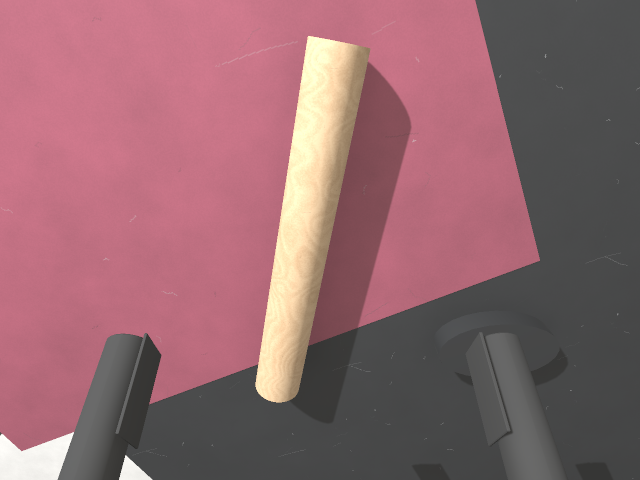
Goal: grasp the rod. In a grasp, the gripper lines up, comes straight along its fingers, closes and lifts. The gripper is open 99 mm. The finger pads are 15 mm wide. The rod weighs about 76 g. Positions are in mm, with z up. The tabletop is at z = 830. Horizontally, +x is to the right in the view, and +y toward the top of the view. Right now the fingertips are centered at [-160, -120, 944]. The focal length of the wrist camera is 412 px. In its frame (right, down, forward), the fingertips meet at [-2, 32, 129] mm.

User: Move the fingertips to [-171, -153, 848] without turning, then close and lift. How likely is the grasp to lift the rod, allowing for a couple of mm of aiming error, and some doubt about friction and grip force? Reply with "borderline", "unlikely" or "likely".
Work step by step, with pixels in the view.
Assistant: Open fingertips: [205, 279] and [384, 279]
Their height above the table: 18 mm
Way in: clear.
The fingers overlap it by 14 mm from their tips.
Width at the pads: 28 mm
Once gripped, the pads press on it about 15° from head-on.
Weight: about 76 g
Center of mass: [302, 245]
The pads can hold that.
Answer: likely
